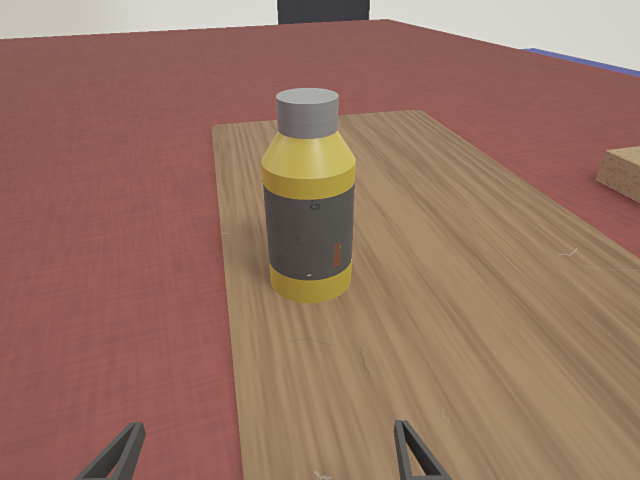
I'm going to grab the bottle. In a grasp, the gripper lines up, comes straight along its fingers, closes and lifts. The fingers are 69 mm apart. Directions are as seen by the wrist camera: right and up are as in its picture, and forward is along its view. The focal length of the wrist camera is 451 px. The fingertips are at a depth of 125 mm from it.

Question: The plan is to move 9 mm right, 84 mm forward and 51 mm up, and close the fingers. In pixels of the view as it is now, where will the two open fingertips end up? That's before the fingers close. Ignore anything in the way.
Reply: (234, 242) and (383, 241)

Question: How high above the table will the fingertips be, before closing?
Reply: 42 mm

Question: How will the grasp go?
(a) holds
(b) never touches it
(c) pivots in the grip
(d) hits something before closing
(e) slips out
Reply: b
